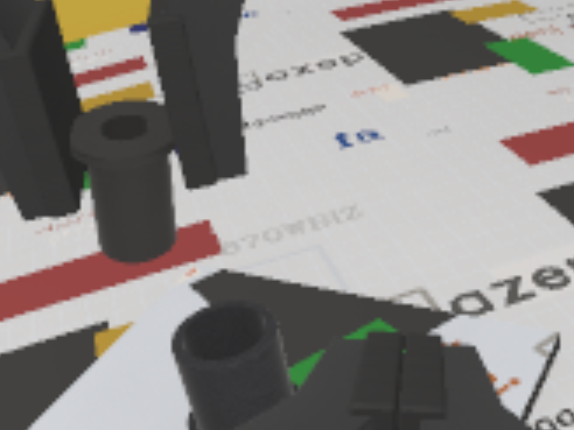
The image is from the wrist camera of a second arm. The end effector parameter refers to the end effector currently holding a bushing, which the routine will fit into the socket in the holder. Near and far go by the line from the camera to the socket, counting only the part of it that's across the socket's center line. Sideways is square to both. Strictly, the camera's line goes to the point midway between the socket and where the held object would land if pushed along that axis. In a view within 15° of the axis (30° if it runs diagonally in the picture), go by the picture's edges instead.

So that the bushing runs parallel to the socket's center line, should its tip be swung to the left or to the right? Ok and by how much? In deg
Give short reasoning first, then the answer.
Tip at (137, 238)
20 mm back along its center line: (126, 141)
If it were straight, that would be at (109, 136)
The difference has a component of 15.8 px to the right
At about 5.98 px/mm, that's 15.8 / 5.98 = 2.6 mm
Its top leans asin(2.6 / 20) = 7° that way, so its tip points to the left
Answer: right, 7°
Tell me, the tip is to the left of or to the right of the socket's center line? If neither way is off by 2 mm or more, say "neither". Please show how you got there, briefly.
Tip at (137, 238), socket at (223, 331)
Gap along the axis ≈ 23.3 mm
Pushed straight in, it lands at (169, 341)
Its miss has a component of 54.5 px to the left
Scale that way ≈ 5.17 px/mm
Offset = 54.5 / 5.17 = 10.5 mm
Answer: left
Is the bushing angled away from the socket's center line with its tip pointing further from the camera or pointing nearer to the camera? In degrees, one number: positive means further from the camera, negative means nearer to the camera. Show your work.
If it were straight, the bushing would be seen about 62° from end-on
It's seen about 53° from end-on
Its top leans 62 - 53 = 9° nearer to the camera, so its tip points further from the camera
Answer: +9
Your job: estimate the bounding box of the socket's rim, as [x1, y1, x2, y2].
[181, 306, 265, 359]
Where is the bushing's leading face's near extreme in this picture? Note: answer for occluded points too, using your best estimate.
(142, 262)
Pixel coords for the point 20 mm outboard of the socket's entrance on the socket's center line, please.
(199, 243)
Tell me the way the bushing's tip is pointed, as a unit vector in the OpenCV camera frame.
[-0.11, 0.77, 0.63]
